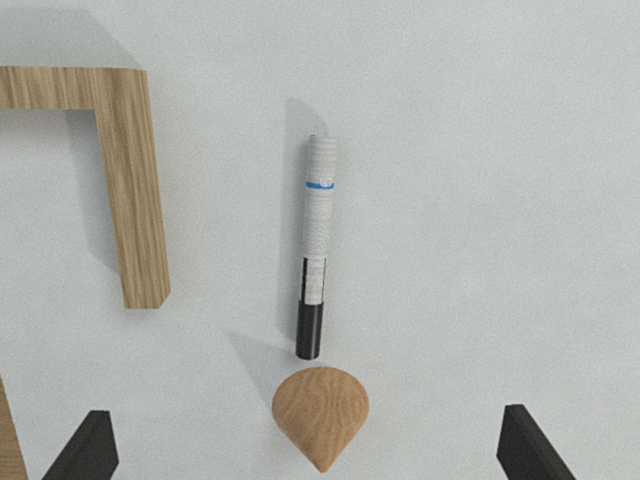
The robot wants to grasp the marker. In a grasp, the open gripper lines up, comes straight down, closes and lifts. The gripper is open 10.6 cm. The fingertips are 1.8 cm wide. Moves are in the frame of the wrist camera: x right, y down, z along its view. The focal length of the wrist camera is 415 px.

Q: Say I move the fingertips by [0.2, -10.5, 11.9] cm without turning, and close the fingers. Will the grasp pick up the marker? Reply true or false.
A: true
